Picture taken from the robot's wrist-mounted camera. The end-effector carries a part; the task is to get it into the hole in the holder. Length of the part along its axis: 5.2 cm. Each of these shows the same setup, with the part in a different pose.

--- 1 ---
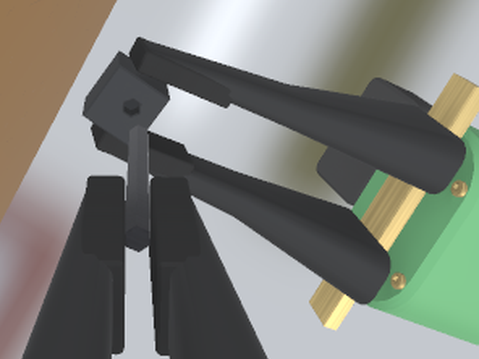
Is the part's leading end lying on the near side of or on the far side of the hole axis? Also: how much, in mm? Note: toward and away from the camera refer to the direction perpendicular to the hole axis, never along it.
Near side, 3 mm
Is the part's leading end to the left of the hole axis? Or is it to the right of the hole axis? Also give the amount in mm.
Right, 1 mm
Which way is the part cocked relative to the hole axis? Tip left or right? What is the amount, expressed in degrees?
Right, 1°

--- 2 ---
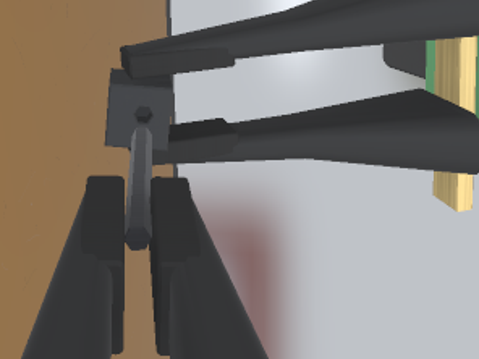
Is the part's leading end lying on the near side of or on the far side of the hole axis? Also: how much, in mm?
Near side, 4 mm
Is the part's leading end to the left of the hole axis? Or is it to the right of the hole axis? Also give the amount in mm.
0 mm
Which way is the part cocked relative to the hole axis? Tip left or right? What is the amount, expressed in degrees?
Right, 1°

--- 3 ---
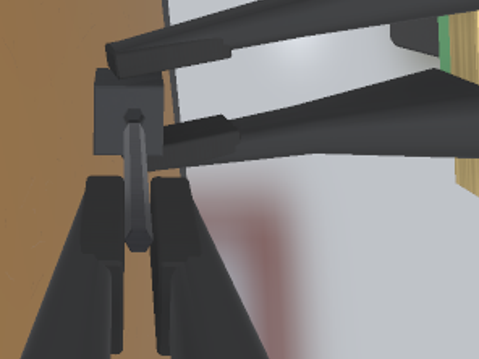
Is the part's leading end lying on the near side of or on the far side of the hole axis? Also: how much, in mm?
0 mm
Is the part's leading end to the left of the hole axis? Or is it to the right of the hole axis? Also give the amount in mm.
0 mm
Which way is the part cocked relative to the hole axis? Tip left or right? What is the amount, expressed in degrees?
0°

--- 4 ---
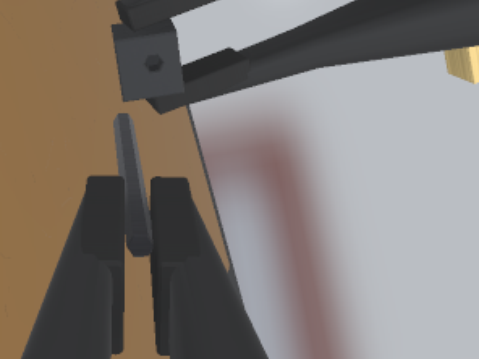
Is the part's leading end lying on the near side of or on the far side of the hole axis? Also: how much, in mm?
Far side, 2 mm
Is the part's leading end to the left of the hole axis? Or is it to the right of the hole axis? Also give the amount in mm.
Left, 10 mm
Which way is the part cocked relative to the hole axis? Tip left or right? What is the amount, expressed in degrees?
0°

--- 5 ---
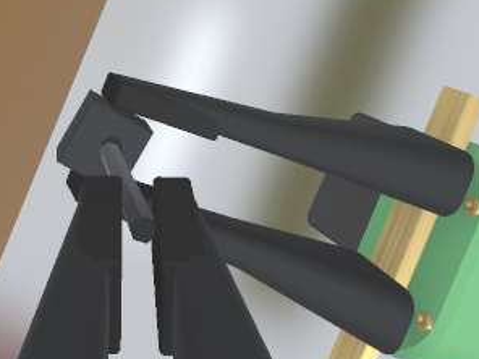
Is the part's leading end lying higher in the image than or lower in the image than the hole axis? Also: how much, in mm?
0 mm
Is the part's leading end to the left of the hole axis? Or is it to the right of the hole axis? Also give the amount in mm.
Left, 1 mm
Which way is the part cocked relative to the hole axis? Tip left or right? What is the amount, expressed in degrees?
Left, 2°

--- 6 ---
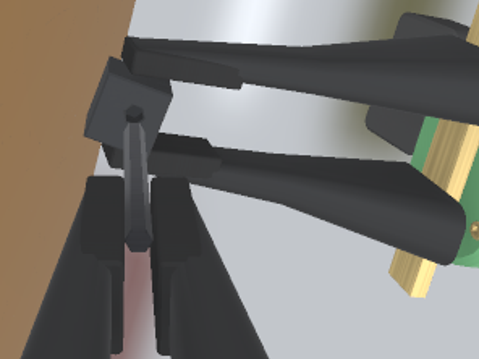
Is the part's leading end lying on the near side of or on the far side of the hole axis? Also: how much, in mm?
0 mm
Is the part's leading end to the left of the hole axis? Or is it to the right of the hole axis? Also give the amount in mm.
0 mm
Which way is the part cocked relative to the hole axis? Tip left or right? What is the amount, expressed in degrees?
0°

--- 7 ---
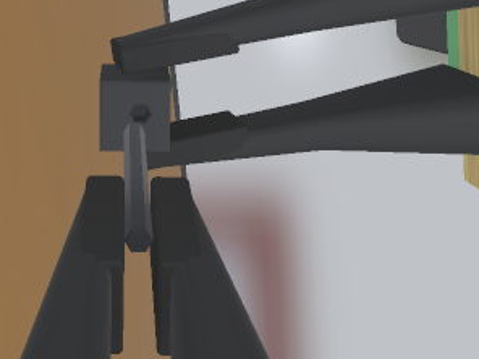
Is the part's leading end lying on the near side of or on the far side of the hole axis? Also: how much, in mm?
Far side, 2 mm
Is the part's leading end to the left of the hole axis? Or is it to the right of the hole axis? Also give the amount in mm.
Left, 2 mm
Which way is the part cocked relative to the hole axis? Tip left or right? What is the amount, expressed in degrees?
0°

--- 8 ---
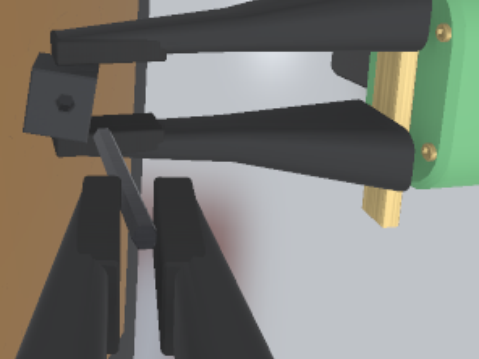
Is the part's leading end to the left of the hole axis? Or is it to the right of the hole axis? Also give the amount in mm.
Right, 10 mm
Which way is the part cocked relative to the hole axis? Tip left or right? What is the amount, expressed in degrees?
Left, 9°
